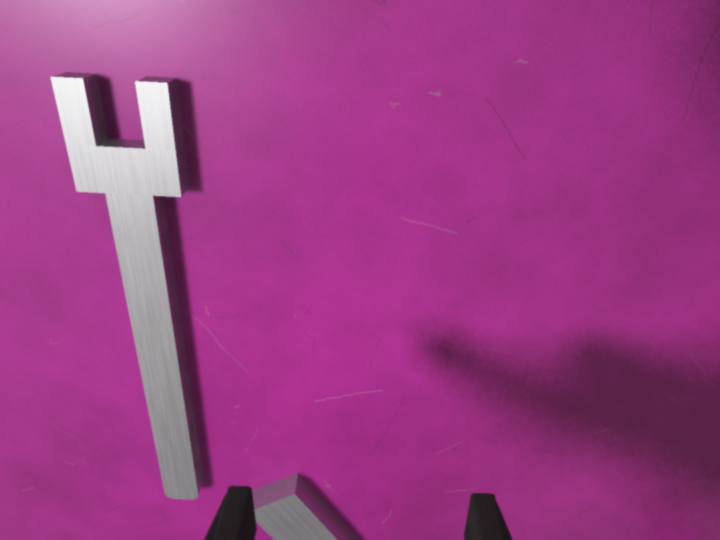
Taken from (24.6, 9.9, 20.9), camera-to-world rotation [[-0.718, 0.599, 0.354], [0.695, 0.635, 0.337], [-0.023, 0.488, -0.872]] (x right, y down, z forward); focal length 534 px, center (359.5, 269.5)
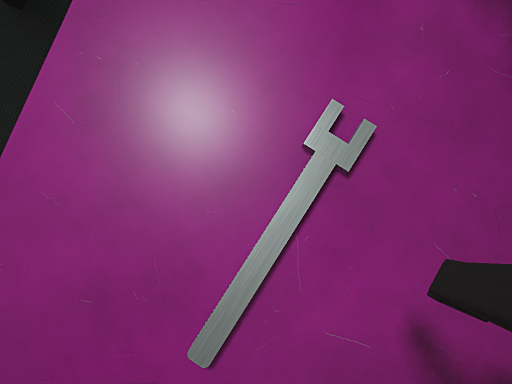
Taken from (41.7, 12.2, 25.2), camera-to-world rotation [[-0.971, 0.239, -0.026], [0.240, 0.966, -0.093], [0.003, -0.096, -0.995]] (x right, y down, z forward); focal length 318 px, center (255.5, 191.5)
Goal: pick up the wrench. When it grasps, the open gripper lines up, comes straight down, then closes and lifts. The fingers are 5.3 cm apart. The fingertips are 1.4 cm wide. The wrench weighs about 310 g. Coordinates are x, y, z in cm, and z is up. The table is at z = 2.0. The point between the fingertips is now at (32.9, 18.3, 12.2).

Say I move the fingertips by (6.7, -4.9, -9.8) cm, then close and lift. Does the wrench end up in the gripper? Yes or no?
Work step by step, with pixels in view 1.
Open fingertips: (109, 319) and (233, 322)
Their height above the table: 0.4 cm
Way in: clear.
The fingers overlap it by 0.6 cm from their tips.
Width at the pads: 1.6 cm
Once gripped, the pads press on it head-on.
Weight: about 310 g
Center of mass: (154, 311), 0.6 cm horizontally from the middle of where it's gripped
The pads can hold that.
Answer: Yes

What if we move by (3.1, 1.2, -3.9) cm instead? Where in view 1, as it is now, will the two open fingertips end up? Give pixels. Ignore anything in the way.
(246, 463) and (401, 468)

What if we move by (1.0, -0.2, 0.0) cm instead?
(224, 522) and (431, 529)
